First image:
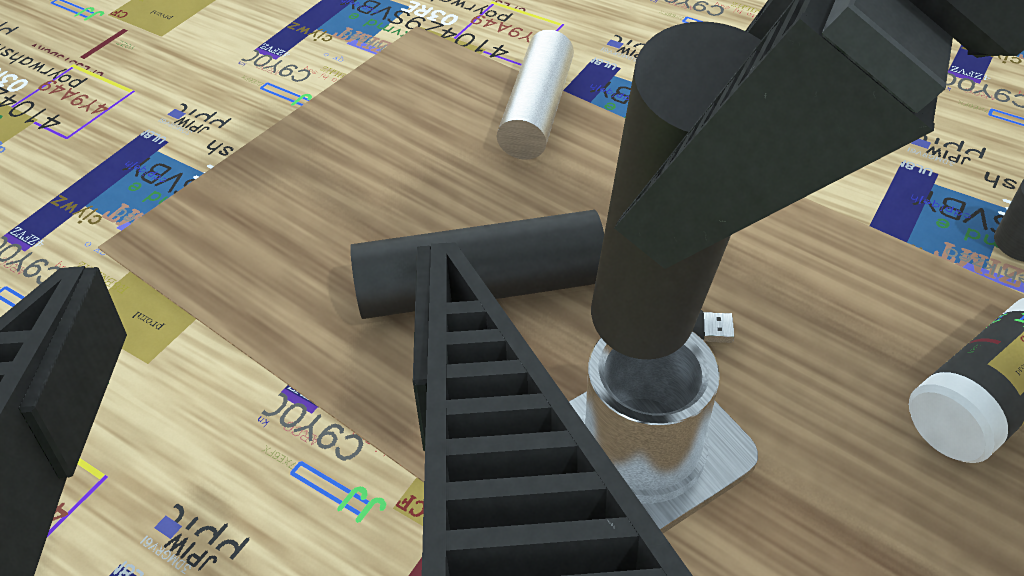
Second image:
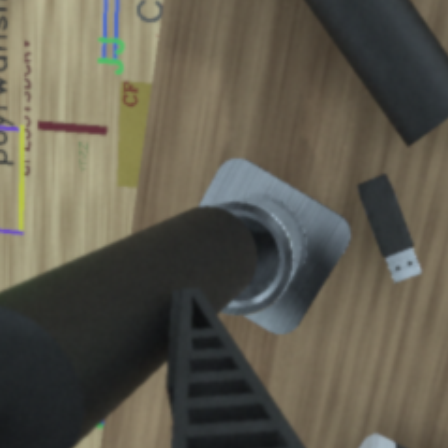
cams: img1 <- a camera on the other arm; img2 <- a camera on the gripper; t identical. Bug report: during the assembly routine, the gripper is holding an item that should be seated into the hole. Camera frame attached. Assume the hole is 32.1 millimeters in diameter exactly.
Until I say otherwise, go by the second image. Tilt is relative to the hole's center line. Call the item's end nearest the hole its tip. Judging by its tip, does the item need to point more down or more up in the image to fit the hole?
down
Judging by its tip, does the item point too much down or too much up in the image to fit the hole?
up
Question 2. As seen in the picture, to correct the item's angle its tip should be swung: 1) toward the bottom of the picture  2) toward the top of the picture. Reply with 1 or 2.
1
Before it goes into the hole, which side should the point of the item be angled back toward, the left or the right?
It should be angled back toward the left.
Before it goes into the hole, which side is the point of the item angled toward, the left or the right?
It's angled toward the right.
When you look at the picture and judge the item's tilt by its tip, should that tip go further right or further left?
The tip should go further left.
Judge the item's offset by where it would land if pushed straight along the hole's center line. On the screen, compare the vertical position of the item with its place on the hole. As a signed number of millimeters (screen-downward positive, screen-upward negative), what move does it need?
+5.0 mm
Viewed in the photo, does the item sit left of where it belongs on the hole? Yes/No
Yes
